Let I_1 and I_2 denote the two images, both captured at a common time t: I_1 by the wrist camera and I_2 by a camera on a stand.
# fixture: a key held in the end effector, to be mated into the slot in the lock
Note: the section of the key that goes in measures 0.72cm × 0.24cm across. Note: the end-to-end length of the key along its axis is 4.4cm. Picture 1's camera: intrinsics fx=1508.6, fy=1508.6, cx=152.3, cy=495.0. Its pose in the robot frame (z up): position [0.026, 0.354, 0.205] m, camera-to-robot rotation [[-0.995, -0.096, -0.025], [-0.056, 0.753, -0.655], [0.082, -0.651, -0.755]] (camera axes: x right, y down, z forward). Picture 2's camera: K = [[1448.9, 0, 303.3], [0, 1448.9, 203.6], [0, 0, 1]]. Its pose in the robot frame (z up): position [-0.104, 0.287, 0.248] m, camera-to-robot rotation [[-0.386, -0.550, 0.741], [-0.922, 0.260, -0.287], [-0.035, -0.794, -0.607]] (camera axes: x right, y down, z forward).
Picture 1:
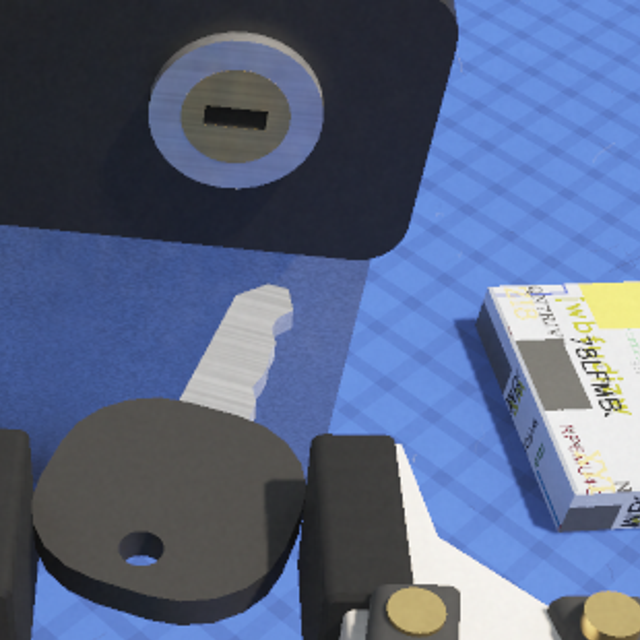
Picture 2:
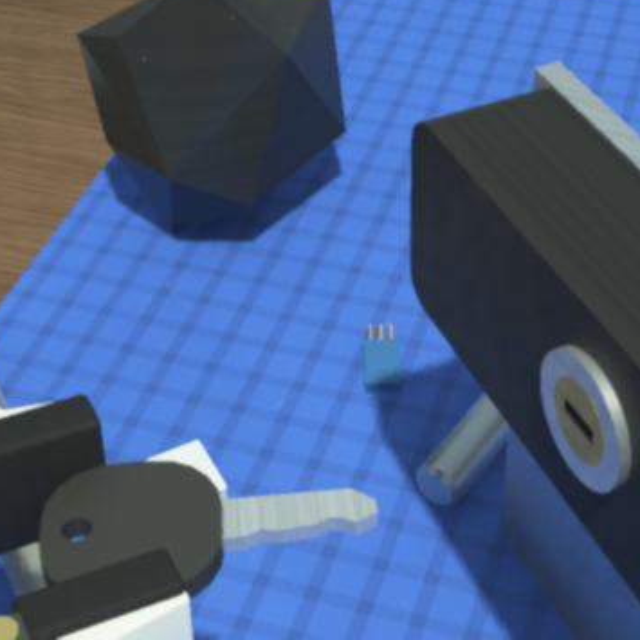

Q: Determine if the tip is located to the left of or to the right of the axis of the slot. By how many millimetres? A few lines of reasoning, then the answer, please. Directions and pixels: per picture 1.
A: Tip at (277, 295), slot at (235, 117)
Gap along the axis ≈ 33.5 mm
Pushed straight in, it lands at (278, 108)
Its miss has a component of 42.4 px to the right
Scale that way ≈ 8.37 px/mm
Offset = 42.4 / 8.37 = 5.1 mm
=> Right, 5.1 mm

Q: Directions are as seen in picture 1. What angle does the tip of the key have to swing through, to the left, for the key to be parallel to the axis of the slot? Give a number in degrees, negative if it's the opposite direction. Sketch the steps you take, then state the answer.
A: Tip at (277, 295)
30 mm back along its center line: (176, 491)
If it were straight, that would be at (276, 513)
The difference has a component of 100.5 px to the left
At about 10.89 px/mm, that's 100.5 / 10.89 = 9.2 mm
Its back end leans asin(9.2 / 30) = 18° that way, so its tip points to the right
=> 18

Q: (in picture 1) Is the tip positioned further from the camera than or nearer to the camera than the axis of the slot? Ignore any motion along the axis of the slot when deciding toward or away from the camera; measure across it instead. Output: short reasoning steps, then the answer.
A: Picture 1: tip at (277, 295), slot at (235, 117)
Picture 2: tip at (376, 512), slot at (578, 420)
Let g be the gap along the axis, d the offset away from picture 1's camera, and s the offset to the right in picture 1
s ≈ 5.1 mm
In picture 1 it looks 17.9 mm out along the axis: 0.57 g + 0.82 d - 0.02 s = 17.9
In picture 2 it looks 28.7 mm out along the axis: 0.91 g + 0.29 d - 0.29 s = 28.7
Solving: g = 33.6 mm, d = -1.4 mm
=> Nearer

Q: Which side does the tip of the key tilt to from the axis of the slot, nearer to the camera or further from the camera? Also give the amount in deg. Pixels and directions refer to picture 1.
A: Further, 2°

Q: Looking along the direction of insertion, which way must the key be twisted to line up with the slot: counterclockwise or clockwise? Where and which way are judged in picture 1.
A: clockwise

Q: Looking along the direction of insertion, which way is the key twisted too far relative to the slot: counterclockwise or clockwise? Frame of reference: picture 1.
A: counterclockwise
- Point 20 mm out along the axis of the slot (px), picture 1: (231, 223)
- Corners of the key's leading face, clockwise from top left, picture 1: (268, 284), (288, 289), (286, 306), (266, 301)
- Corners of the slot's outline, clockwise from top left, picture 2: (565, 396), (593, 431), (592, 445), (563, 409)
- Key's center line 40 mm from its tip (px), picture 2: (69, 539)
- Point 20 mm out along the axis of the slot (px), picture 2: (451, 465)
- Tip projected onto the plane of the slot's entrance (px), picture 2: (598, 434)

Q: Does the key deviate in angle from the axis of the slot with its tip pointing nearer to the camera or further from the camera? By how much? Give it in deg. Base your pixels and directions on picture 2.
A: Nearer, 11°

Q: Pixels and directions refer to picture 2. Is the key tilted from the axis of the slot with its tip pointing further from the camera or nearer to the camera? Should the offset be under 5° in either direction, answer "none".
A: Nearer

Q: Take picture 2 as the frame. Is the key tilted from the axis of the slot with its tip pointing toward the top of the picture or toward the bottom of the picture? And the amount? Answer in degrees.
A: Down, 14°

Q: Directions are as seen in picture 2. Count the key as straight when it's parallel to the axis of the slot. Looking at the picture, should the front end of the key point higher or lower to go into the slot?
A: higher
